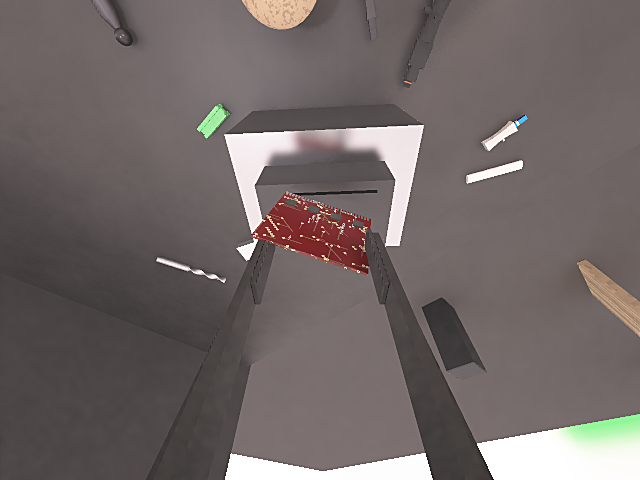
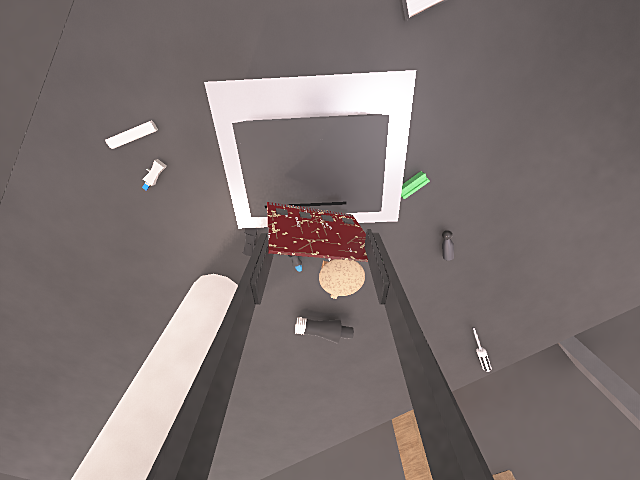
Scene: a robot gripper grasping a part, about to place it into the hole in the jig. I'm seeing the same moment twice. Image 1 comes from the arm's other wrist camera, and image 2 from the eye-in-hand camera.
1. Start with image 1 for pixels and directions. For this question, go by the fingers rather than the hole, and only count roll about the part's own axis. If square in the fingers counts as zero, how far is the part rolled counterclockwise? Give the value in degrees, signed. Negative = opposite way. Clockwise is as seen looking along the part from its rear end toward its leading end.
-14

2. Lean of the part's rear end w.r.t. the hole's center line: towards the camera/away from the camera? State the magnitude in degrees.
Towards, 5°

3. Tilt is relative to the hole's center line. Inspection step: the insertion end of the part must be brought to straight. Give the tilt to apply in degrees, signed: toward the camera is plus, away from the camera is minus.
5°

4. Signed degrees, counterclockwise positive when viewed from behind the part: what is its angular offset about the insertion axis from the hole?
-17

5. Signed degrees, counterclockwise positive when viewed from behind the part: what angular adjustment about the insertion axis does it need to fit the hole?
+17

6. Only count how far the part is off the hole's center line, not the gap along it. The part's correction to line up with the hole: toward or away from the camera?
Toward

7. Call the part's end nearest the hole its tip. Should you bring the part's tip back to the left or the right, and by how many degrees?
The left, 11°

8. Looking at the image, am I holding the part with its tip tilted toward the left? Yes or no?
No

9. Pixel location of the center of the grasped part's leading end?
[328, 206]

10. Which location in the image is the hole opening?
[334, 192]

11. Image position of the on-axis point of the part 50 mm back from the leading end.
[310, 251]

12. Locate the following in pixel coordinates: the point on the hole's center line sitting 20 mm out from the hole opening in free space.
[336, 207]

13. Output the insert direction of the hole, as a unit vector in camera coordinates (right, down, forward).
[0.01, -0.62, 0.79]

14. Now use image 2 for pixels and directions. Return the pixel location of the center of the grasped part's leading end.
[311, 209]

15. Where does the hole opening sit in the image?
[305, 204]

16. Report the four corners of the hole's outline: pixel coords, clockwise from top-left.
[264, 205], [346, 201], [346, 204], [265, 208]

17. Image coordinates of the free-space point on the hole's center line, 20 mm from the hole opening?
[303, 216]

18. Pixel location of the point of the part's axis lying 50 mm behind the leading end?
[329, 253]

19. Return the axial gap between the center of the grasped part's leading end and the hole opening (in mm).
14.0 mm

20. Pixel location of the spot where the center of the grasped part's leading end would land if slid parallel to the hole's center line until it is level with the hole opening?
[312, 202]

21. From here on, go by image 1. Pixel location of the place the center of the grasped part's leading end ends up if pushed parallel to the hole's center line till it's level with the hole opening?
[327, 195]

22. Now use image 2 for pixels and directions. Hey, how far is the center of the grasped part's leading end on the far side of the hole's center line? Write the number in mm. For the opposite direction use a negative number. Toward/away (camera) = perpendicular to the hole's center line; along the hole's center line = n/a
-2.7

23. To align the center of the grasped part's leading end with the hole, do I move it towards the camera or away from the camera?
Away

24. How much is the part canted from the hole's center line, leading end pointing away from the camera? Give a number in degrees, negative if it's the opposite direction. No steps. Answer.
-3

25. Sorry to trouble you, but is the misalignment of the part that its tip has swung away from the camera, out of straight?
No
